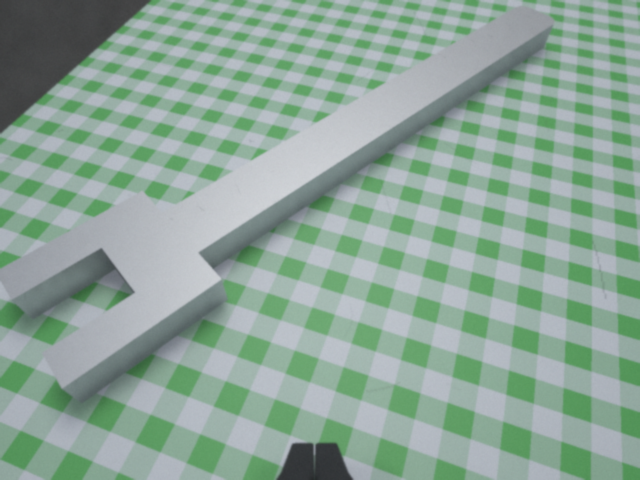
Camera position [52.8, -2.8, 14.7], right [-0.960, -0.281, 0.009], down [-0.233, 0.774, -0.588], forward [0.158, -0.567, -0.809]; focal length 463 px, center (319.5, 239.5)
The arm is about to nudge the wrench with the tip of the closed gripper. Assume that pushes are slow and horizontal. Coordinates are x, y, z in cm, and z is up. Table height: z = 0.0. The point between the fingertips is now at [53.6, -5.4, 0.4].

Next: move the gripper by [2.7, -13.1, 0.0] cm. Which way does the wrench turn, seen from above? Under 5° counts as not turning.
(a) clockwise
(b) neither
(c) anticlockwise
b

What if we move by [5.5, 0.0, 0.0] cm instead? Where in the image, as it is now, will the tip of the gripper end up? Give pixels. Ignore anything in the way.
[139, 403]

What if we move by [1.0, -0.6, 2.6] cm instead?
[280, 401]
